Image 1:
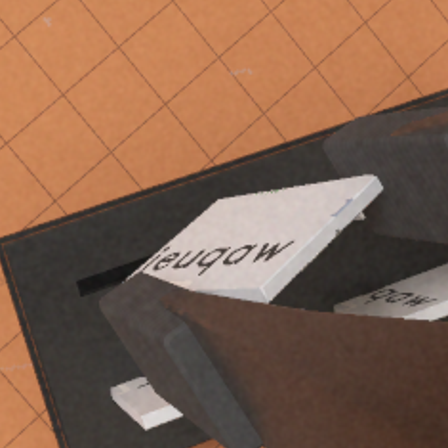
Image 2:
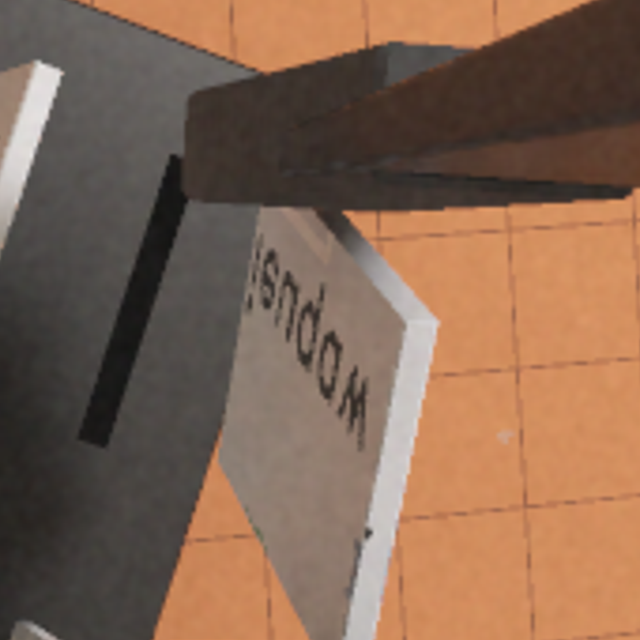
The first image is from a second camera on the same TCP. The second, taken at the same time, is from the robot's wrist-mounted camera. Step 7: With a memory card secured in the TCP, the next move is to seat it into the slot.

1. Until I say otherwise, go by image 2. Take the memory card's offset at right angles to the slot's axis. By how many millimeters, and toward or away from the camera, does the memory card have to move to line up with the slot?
4 mm toward the camera.

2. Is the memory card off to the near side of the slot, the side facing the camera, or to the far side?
far

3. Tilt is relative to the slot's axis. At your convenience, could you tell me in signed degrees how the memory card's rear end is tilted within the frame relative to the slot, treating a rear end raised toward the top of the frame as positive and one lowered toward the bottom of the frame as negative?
-20°

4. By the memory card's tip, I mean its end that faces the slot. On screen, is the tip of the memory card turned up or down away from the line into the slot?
up

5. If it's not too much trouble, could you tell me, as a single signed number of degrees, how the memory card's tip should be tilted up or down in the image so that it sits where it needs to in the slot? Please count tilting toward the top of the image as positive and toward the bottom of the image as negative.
-20°

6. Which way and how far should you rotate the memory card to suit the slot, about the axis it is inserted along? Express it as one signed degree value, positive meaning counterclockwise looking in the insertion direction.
-16°

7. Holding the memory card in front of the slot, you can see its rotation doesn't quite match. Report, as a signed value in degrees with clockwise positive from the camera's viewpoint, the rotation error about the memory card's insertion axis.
-16 degrees

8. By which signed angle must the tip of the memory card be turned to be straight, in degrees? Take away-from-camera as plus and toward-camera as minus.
-5°
